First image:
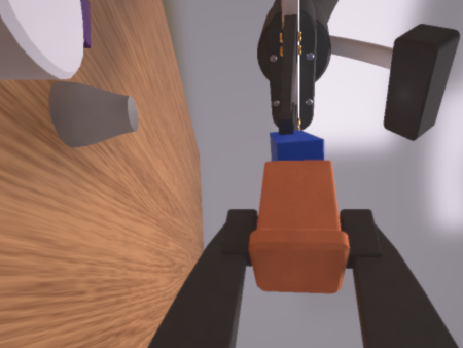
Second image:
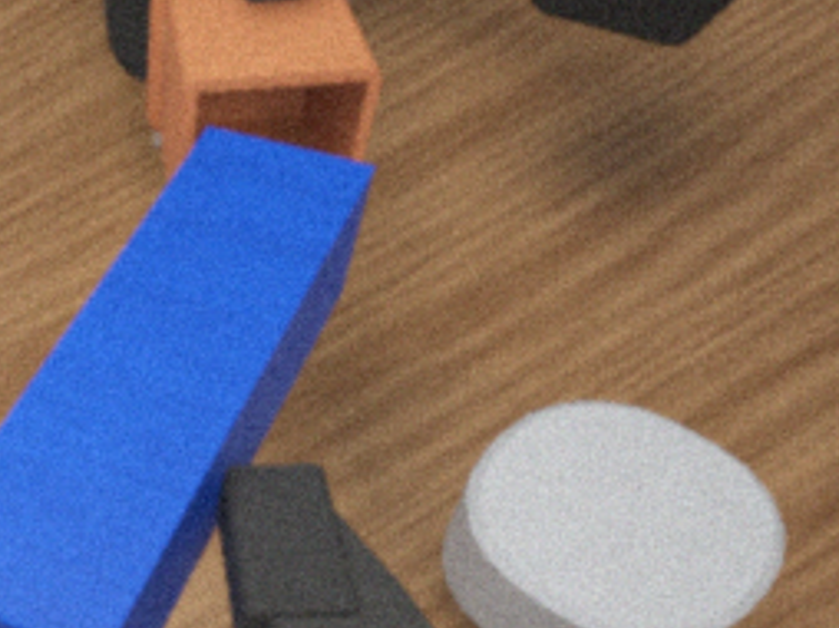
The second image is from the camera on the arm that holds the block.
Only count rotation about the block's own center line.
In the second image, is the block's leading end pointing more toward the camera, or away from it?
Away

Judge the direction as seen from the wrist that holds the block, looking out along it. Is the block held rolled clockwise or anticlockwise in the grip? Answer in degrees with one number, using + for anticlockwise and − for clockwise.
+2
